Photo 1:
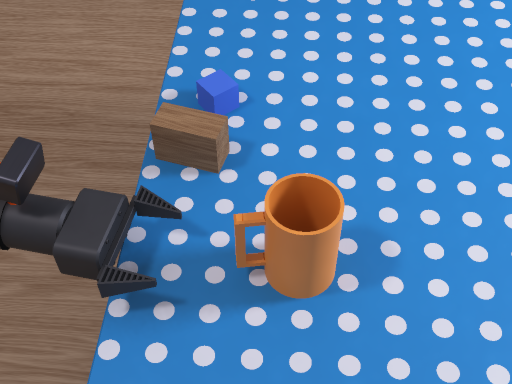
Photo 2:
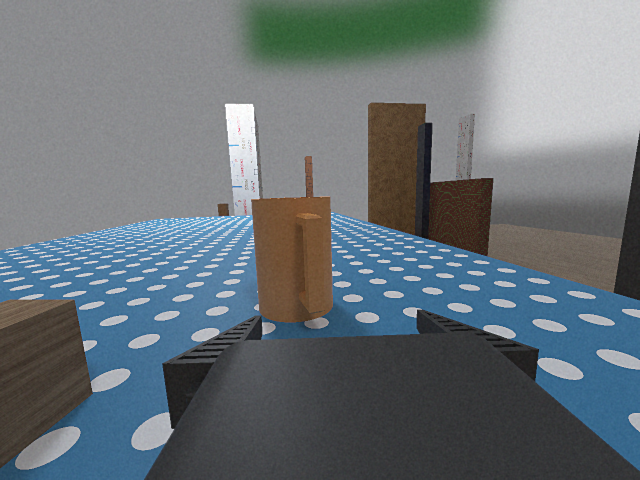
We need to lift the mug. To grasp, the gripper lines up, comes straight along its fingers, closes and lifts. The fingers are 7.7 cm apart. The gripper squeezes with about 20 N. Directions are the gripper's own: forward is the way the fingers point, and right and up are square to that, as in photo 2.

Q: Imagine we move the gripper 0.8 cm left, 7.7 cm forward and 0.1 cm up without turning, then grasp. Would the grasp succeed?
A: Yes.

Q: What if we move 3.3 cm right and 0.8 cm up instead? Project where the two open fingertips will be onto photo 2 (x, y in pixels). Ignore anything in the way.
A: (327, 306) and (482, 300)

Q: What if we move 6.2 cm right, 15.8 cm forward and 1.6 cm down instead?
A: (348, 266) and (418, 264)

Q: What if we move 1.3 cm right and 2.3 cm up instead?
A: (286, 279) and (445, 274)

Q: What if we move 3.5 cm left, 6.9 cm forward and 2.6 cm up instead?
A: (230, 248) and (335, 244)

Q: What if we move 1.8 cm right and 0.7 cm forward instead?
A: (298, 317) and (445, 311)

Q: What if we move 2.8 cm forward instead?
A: (271, 301) and (399, 297)

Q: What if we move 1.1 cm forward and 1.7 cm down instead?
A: (268, 343) and (408, 338)
